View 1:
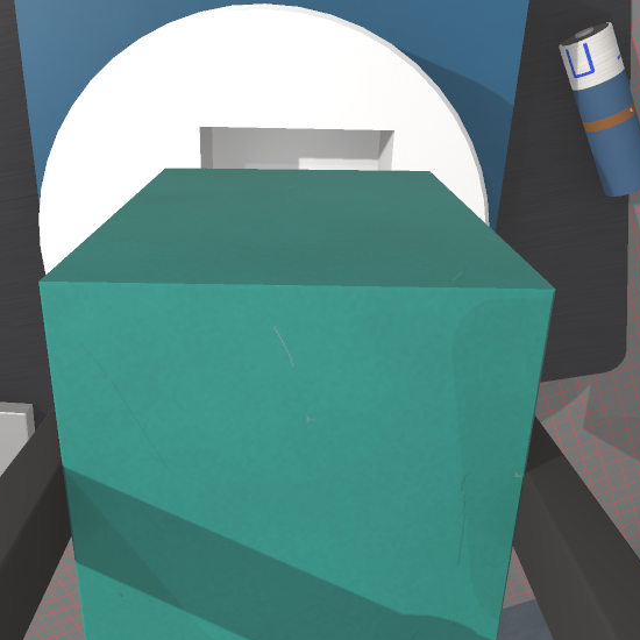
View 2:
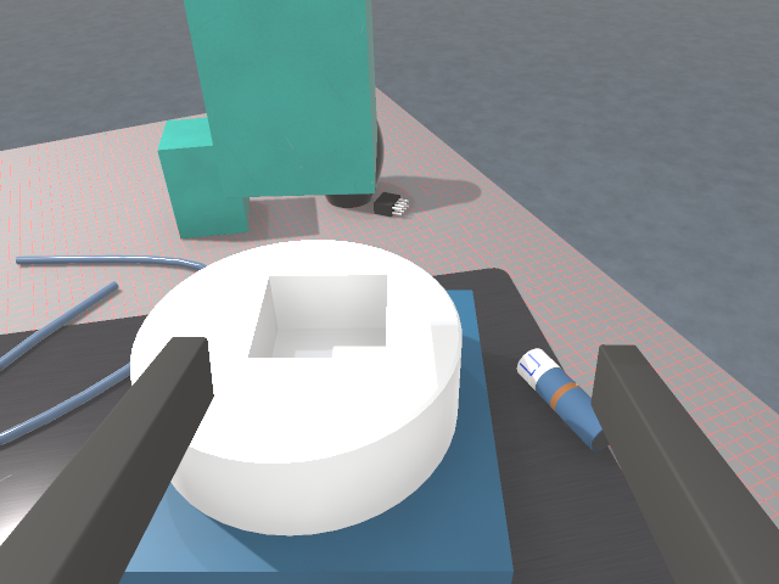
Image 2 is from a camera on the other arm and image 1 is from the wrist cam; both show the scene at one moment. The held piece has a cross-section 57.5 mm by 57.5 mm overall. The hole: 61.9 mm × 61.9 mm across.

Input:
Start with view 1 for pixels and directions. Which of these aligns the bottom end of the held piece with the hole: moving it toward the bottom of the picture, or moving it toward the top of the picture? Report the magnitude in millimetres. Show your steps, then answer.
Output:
Leading end at (295, 294), hole at (294, 224)
Gap along the axis ≈ 78.2 mm
Pushed straight in, it lands at (294, 214)
Its miss has a component of 10.2 px toward the top of the picture
Scale that way ≈ 2.94 px/mm
Offset = 10.2 / 2.94 = 3.5 mm
Answer: Down, 3.5 mm

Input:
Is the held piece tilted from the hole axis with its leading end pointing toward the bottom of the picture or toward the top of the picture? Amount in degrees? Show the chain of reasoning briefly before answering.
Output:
Leading end at (295, 294)
50 mm back along its center line: (293, 388)
If it were straight, that would be at (295, 395)
The difference has a component of 7.0 px toward the top of the picture
At about 5.22 px/mm, that's 7.0 / 5.22 = 1.3 mm
Its tail end leans asin(1.3 / 50) = 1° that way, so its leading end points toward the bottom of the picture
Answer: Down, 1°
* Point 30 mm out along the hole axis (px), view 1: (294, 249)
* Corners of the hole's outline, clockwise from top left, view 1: (199, 126), (394, 130), (379, 312), (204, 308)
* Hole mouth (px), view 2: (322, 313)
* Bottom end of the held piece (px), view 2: (307, 163)
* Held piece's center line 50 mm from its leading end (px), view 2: (292, 38)
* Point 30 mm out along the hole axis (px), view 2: (317, 262)
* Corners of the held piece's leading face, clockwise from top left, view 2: (250, 137), (377, 133), (375, 194), (223, 198)
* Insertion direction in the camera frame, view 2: [0.02, 0.79, 0.61]
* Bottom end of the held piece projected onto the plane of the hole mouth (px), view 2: (323, 308)

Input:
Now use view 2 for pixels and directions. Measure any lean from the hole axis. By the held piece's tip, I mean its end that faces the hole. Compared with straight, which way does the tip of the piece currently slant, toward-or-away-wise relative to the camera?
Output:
Toward the camera

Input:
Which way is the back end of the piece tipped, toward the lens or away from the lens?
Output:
Away from the lens
